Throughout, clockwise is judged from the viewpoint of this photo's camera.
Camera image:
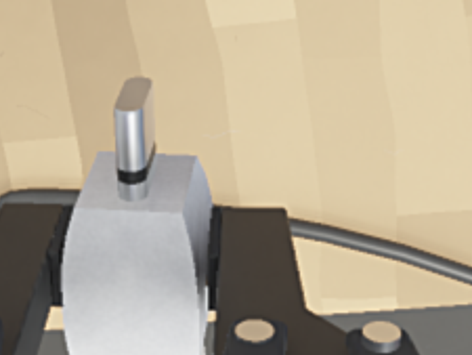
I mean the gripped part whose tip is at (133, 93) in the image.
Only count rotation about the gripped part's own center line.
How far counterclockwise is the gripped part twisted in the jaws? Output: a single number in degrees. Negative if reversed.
-4
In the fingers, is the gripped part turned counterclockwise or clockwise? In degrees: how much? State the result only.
4 deg clockwise
